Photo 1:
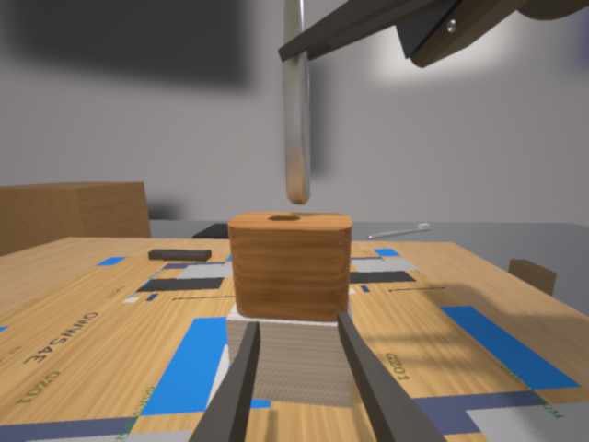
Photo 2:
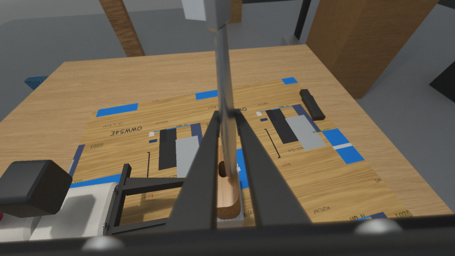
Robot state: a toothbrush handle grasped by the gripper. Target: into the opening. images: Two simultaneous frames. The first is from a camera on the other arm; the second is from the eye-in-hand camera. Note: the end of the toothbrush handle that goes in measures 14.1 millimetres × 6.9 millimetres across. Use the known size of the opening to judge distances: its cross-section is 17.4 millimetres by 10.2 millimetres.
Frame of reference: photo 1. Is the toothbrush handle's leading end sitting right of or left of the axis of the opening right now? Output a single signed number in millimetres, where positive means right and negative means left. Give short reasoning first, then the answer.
Leading end at (298, 203), opening at (284, 218)
Gap along the axis ≈ 6.1 mm
Pushed straight in, it lands at (298, 214)
Its miss has a component of 14.4 px right
Scale that way ≈ 1.85 px/mm
Offset = 14.4 / 1.85 = 7.8 mm
Answer: 7.8

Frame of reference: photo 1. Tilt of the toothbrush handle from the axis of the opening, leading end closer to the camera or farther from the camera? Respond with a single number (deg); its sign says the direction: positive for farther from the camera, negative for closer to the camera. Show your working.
If it were straight, the toothbrush handle would be seen about 77° from end-on
It's seen about 80° from end-on
Its back end leans 80 - 77 = 3° farther from the camera, so its leading end points closer to the camera
Answer: -3

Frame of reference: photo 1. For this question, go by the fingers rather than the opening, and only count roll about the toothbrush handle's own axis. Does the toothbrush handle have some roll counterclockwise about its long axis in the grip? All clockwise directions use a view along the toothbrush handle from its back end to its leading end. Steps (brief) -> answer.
Across its leading end, its midline runs from (292, 203) to (305, 204)
Square in the fingers, that would run from (290, 203) to (306, 203)
So it's rolled about 29° clockwise
Answer: no

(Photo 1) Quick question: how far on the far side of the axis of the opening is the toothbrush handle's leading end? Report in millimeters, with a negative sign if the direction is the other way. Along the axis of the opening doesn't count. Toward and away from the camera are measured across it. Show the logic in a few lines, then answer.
Photo 1: leading end at (298, 203), opening at (284, 218)
Photo 2: leading end at (231, 172), opening at (223, 168)
Let g be the gap along the axis, d the offset away from photo 1's camera, and s the offset to the right in photo 1
s ≈ 7.8 mm
In photo 1 it looks 7.7 mm out along the axis: 0.96 g + 0.28 d - 0.01 s = 7.7
In photo 2 it looks 6.4 mm across the axis (right is positive): 1.0 d - 0.07 s = 6.4
Solving: g = 6.1 mm, d = 6.9 mm
Answer: 6.9

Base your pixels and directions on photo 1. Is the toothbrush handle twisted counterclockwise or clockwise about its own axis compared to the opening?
clockwise

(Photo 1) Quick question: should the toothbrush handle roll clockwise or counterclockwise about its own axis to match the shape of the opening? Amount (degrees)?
29° counterclockwise
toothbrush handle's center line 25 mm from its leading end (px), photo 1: (297, 156)
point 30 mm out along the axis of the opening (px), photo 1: (282, 159)
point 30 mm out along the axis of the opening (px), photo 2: (219, 153)
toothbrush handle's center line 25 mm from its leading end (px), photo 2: (230, 158)
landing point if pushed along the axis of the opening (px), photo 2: (232, 174)

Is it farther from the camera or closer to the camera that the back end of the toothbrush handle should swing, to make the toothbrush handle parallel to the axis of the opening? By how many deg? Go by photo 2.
0°
